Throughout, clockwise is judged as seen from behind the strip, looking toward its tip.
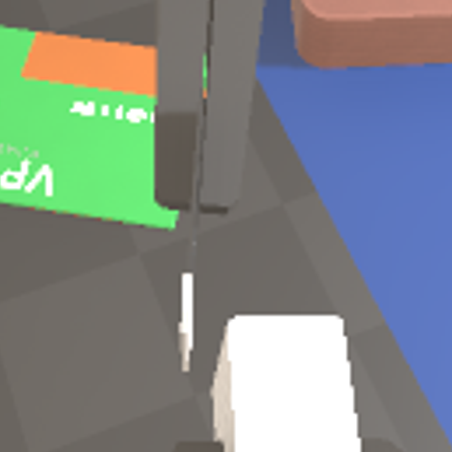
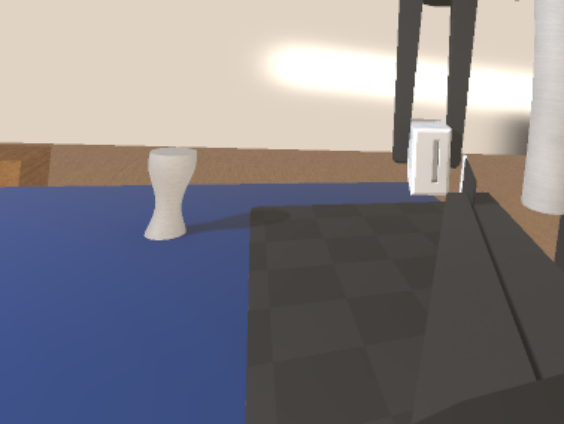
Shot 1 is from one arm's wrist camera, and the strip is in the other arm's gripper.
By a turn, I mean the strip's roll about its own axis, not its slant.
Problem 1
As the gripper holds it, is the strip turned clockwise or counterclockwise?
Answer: Clockwise
